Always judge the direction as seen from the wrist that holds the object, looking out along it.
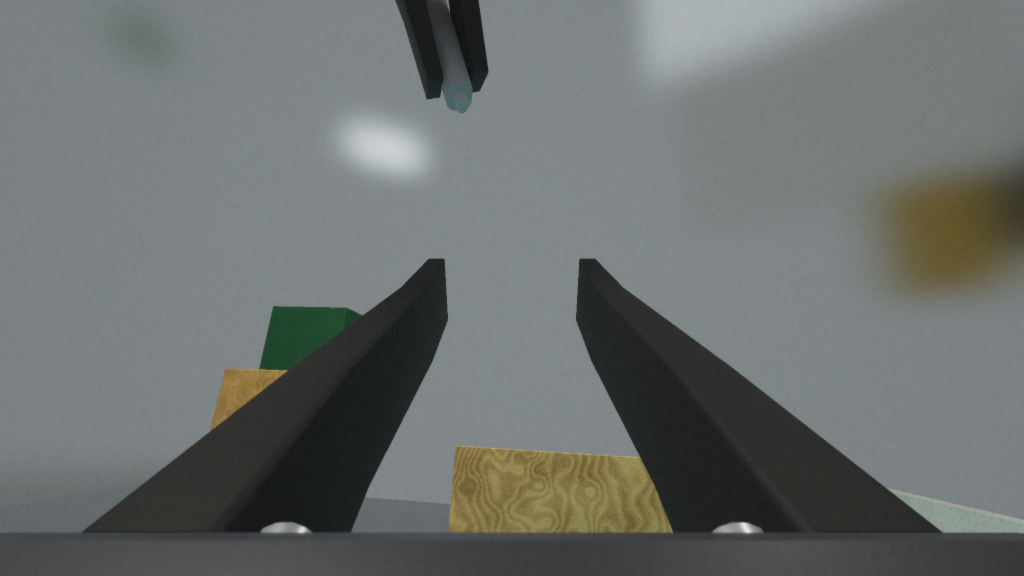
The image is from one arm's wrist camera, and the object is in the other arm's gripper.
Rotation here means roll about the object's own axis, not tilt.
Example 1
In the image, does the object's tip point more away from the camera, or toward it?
Toward

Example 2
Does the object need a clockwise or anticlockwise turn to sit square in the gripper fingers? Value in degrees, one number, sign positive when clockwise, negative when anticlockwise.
7
